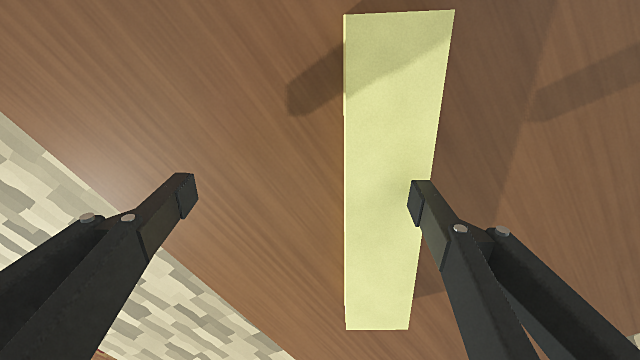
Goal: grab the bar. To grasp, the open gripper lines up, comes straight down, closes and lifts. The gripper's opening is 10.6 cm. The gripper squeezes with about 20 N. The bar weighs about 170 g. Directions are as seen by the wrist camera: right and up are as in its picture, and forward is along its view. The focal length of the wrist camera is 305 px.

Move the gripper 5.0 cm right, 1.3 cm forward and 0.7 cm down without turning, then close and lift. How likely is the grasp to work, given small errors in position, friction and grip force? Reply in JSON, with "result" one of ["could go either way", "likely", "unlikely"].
{"result": "likely"}

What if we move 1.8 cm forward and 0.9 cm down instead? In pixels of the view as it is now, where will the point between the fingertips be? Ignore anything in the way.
(304, 205)

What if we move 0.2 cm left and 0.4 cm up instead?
(298, 181)
